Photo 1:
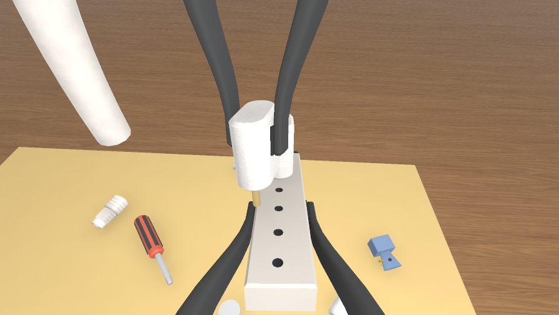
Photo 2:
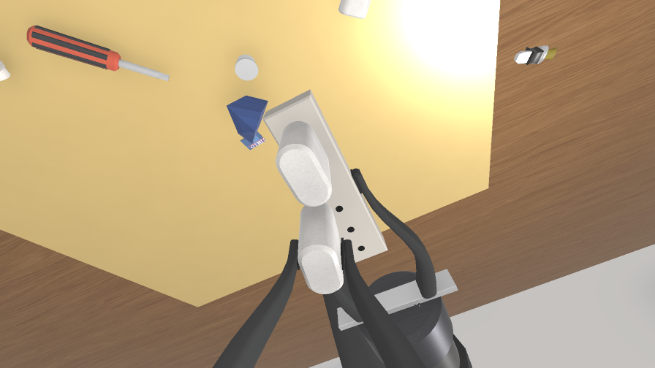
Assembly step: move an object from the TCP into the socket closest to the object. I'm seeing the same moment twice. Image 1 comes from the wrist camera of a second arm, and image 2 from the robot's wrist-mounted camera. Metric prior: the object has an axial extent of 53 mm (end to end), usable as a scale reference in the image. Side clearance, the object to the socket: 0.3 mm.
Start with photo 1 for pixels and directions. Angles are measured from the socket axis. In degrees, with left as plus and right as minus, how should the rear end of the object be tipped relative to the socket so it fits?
-2.3°
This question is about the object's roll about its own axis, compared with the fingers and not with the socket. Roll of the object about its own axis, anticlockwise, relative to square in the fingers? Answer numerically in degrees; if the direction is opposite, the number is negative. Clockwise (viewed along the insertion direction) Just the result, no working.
13.5
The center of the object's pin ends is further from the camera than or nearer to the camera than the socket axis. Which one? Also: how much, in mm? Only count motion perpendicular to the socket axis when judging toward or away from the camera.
0.5 mm nearer
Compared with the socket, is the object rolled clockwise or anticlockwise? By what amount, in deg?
12.9° clockwise
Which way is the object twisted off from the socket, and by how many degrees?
Clockwise, 12.9°
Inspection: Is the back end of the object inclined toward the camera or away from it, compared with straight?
The back end is inclined 3.3° toward the camera.
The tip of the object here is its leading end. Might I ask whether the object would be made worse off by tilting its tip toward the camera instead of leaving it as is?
No
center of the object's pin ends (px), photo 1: [261, 194]
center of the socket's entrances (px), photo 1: [278, 198]
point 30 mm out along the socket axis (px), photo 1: [278, 155]
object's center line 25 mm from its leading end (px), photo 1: [258, 159]
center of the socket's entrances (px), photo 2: [333, 198]
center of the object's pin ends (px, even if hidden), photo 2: [319, 208]
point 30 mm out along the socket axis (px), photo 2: [336, 225]
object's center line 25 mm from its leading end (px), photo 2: [320, 234]
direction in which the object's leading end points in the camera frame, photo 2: [-0.04, -0.54, 0.84]
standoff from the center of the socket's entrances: 3.7 mm
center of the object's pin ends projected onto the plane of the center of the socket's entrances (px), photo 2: [319, 205]
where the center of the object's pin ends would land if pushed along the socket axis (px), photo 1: [262, 199]
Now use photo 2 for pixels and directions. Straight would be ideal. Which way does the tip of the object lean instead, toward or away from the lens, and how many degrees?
Toward the lens, 4.0°
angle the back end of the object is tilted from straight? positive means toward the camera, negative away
-4.0°
